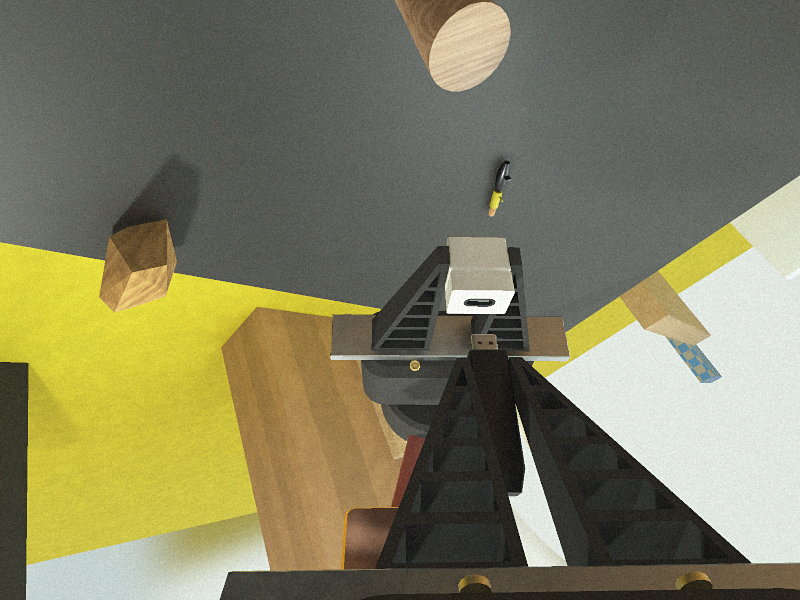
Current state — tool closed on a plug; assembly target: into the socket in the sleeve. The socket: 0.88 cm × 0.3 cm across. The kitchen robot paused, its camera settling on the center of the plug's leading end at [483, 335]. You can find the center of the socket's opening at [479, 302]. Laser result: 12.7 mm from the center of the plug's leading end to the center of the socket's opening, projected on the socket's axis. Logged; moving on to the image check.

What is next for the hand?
It's lined up and straight, so push it straight in.

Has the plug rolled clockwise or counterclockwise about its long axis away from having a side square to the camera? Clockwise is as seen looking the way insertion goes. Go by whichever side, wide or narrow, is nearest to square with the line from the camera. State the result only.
Clockwise

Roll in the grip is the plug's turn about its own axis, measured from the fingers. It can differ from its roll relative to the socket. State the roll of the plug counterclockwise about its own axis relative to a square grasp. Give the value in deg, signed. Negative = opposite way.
-2
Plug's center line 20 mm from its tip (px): [490, 393]
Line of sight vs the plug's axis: 63 degrees
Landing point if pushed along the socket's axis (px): [479, 302]
